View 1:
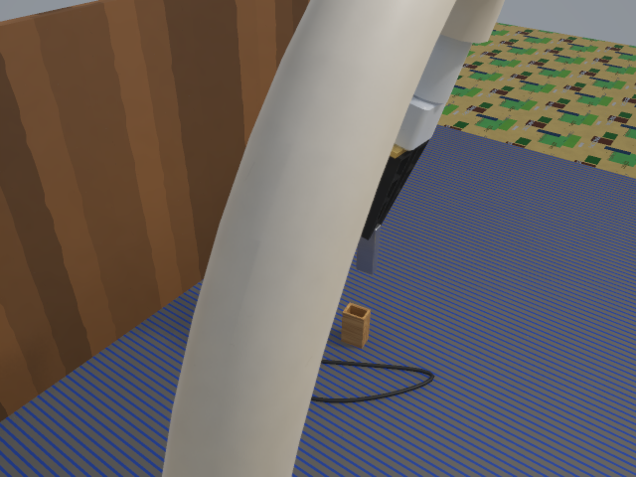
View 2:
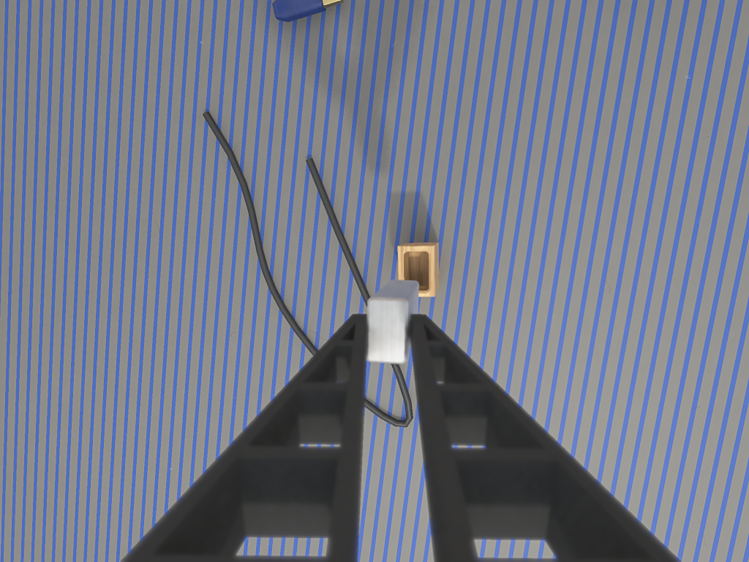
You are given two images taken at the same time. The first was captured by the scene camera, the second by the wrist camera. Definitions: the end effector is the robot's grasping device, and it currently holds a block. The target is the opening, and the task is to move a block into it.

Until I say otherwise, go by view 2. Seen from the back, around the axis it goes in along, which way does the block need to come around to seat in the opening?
Counterclockwise

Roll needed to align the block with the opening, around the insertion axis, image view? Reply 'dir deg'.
ccw 3

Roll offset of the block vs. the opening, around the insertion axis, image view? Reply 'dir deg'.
cw 3

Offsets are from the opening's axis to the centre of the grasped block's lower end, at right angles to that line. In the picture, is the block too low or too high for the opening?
It's too low in the picture.

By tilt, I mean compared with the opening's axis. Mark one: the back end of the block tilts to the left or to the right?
right
